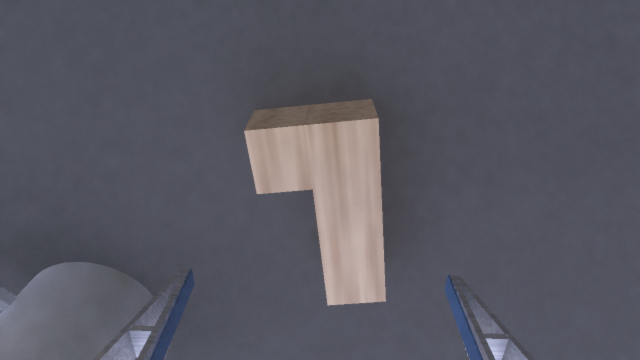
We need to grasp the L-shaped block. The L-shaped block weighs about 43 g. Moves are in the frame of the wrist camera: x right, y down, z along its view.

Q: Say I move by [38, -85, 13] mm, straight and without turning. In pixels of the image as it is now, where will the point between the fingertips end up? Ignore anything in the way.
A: [419, 50]

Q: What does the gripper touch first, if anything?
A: The L-shaped block
